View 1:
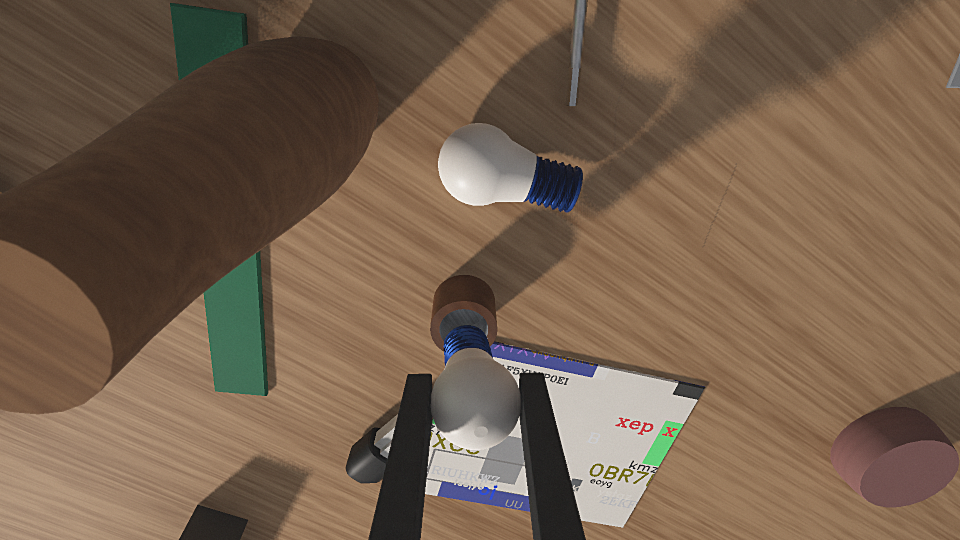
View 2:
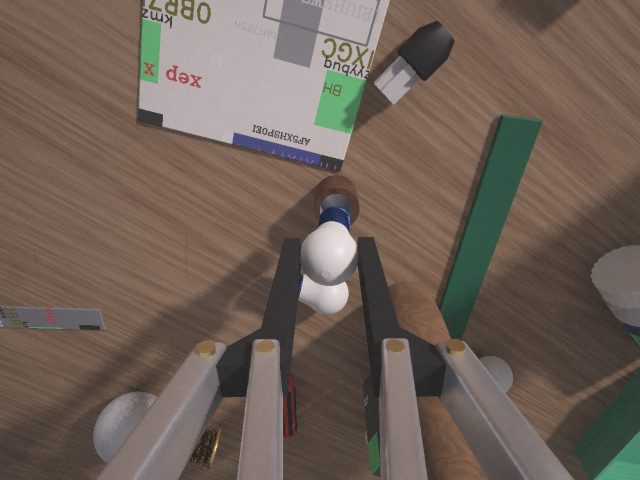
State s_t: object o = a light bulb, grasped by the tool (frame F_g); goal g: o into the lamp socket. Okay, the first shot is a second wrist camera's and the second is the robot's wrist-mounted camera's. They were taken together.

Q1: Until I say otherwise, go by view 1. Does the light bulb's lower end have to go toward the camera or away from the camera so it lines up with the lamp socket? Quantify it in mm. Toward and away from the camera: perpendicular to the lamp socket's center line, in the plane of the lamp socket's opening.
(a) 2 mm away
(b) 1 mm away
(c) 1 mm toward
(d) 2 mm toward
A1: b

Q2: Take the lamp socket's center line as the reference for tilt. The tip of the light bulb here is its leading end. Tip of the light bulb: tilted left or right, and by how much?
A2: Left by 5.2°

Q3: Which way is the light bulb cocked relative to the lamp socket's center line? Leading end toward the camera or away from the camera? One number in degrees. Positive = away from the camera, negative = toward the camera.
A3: 4.8

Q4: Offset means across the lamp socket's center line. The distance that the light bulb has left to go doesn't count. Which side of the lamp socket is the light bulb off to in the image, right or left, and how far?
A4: Right, 1 mm

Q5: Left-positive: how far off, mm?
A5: -1 mm

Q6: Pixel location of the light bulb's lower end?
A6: [465, 344]

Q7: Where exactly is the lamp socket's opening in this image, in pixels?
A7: [463, 330]

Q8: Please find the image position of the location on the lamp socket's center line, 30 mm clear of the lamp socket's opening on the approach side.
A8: [463, 392]

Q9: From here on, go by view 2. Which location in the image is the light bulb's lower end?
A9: [335, 219]

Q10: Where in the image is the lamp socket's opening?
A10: [336, 209]

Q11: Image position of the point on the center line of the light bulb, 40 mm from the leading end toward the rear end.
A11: [326, 274]

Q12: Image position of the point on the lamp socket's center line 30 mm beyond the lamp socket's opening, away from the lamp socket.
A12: [337, 240]

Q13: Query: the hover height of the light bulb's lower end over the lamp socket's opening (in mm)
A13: 9 mm

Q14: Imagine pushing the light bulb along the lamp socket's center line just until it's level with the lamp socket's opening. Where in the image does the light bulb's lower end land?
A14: [335, 211]

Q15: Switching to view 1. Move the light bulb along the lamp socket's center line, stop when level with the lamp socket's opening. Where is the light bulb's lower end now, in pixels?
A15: [465, 327]

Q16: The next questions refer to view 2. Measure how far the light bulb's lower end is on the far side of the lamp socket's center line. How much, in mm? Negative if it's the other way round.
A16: 1
